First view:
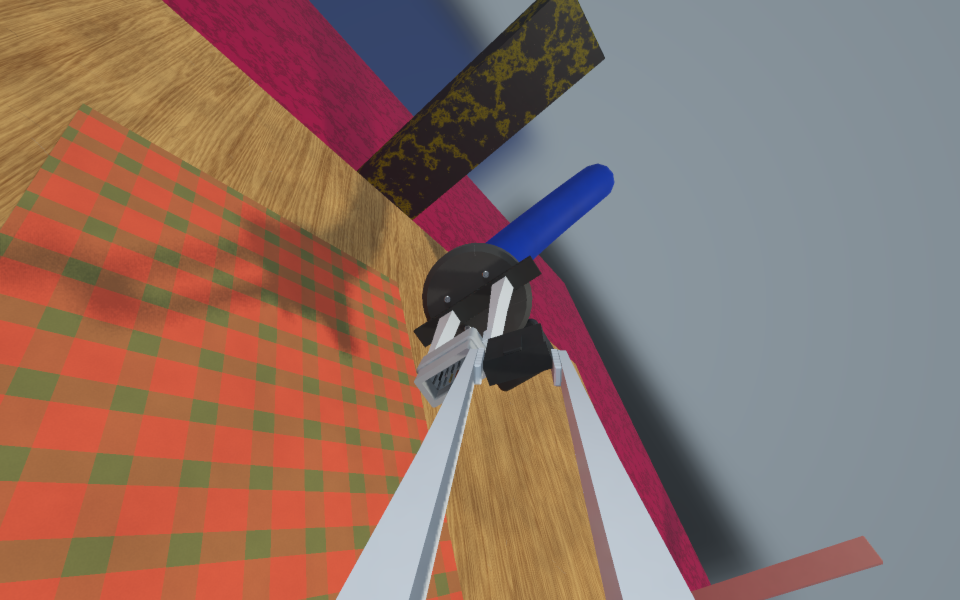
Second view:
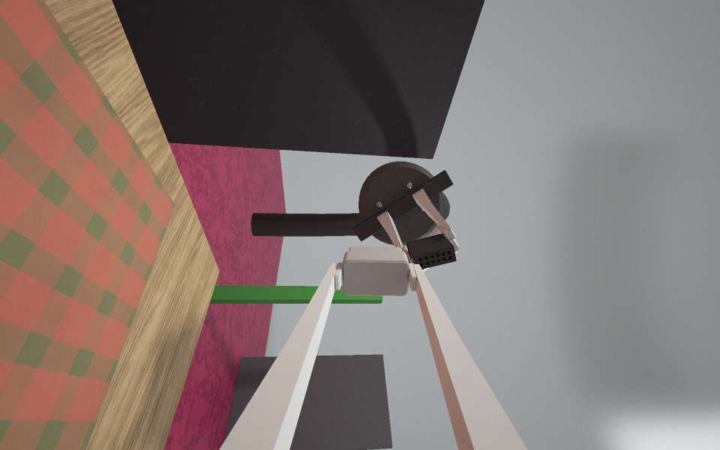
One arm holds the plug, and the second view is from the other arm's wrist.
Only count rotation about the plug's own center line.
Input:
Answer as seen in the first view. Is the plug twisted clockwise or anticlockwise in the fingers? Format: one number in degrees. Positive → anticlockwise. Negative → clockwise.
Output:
19
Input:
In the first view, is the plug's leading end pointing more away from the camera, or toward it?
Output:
away
